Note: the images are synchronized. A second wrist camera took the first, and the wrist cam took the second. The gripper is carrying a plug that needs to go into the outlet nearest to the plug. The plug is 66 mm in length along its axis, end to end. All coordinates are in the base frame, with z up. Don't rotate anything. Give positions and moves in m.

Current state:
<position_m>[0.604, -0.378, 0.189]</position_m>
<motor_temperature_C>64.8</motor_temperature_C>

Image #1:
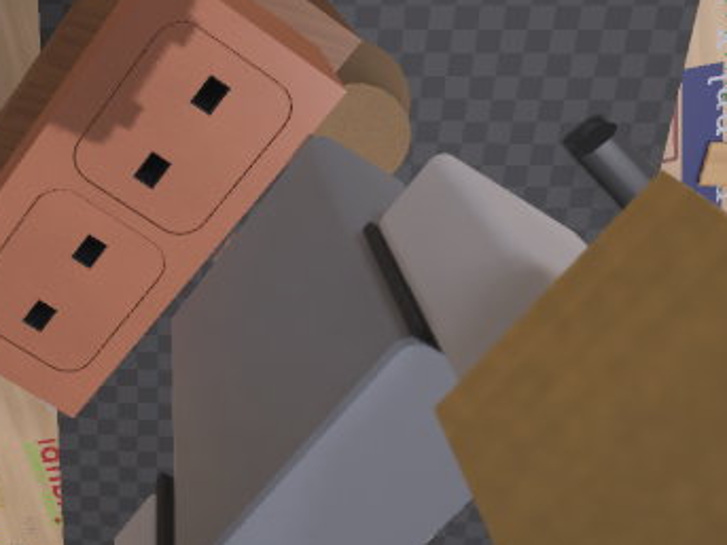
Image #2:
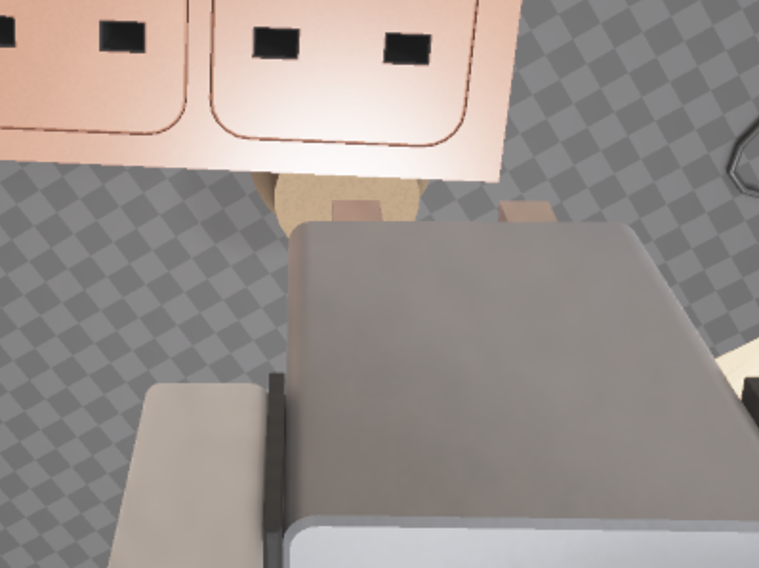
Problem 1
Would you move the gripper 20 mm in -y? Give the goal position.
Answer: [0.604, -0.398, 0.189]
